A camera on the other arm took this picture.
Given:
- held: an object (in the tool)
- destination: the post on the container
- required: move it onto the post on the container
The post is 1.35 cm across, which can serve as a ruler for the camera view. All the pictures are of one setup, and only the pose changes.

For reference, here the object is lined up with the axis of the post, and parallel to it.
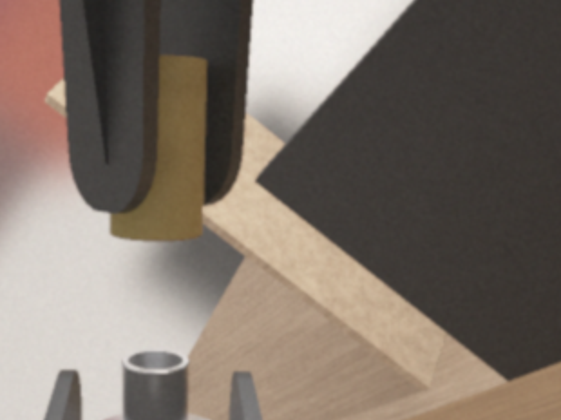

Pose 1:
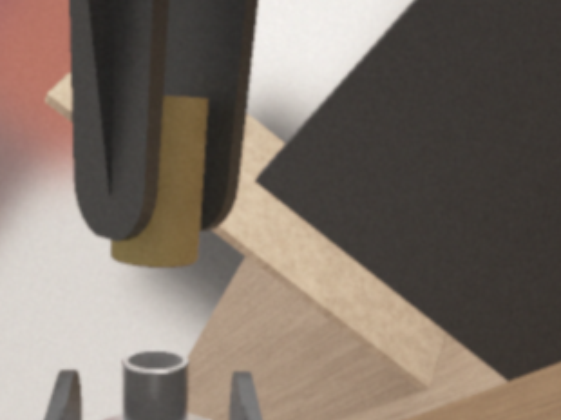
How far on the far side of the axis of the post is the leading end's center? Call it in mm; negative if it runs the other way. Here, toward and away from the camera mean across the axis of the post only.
5.6

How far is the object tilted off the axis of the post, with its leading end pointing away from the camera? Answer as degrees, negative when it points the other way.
1.6

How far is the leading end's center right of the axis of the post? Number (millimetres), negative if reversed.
-0.4
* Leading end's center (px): (153, 258)
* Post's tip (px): (155, 359)
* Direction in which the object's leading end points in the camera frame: [-0.05, 0.94, 0.33]

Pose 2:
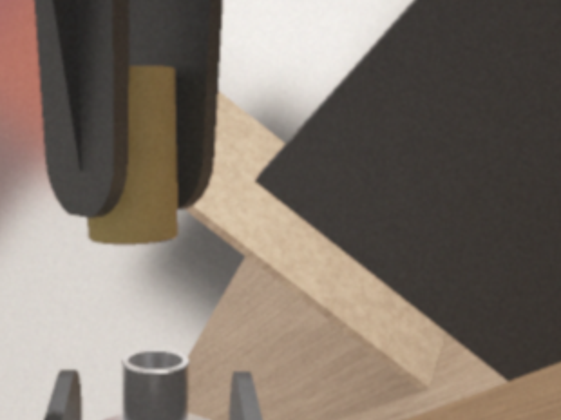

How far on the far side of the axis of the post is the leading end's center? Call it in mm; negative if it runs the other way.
4.2

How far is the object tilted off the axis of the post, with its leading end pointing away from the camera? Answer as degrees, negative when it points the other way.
0.7

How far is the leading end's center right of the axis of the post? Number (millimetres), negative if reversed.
-4.3
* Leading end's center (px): (133, 237)
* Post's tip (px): (155, 359)
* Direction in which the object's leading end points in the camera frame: [0.03, 0.95, 0.32]

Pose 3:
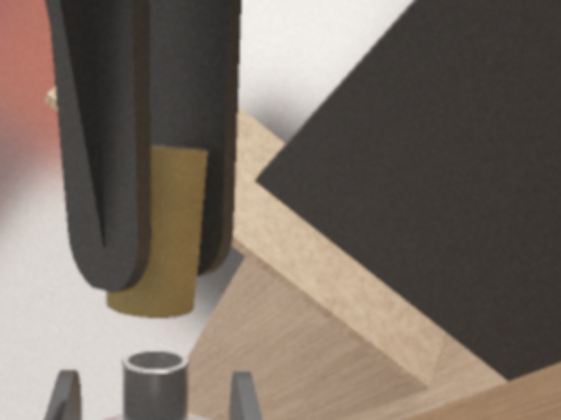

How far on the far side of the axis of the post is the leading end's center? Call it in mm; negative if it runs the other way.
1.3

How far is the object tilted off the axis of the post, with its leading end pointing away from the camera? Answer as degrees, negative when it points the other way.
0.4

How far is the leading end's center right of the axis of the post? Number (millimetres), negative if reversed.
-1.1
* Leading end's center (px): (149, 306)
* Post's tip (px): (155, 359)
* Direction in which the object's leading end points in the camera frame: [-0.07, 0.95, 0.31]

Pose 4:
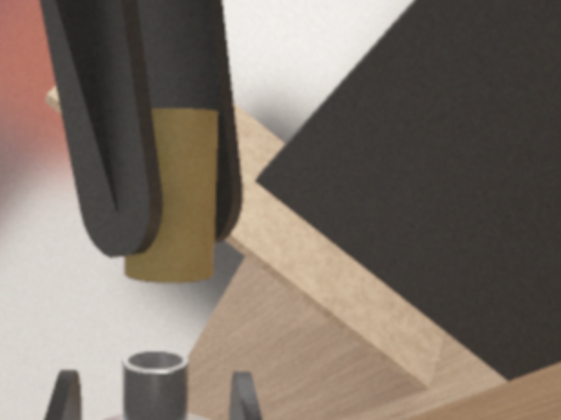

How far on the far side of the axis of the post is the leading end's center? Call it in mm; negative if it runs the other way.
2.1

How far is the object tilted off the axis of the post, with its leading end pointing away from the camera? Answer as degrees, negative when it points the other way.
-2.0

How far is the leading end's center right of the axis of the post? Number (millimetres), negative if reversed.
2.4
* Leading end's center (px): (168, 275)
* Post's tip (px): (155, 359)
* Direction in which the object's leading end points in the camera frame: [-0.01, 0.96, 0.27]
